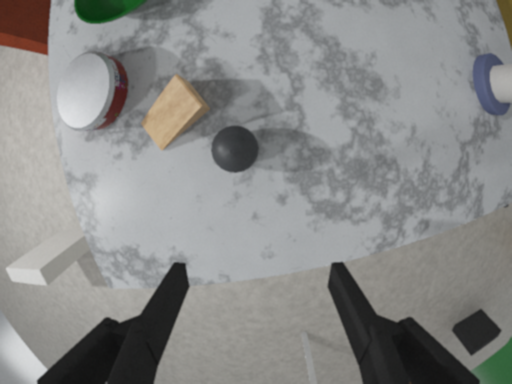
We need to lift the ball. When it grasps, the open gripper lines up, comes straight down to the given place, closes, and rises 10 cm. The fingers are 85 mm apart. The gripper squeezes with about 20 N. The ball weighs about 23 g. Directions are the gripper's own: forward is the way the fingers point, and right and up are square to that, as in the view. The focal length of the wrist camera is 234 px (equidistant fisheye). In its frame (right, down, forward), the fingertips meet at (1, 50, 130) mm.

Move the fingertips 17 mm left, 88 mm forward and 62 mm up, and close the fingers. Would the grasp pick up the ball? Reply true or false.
true
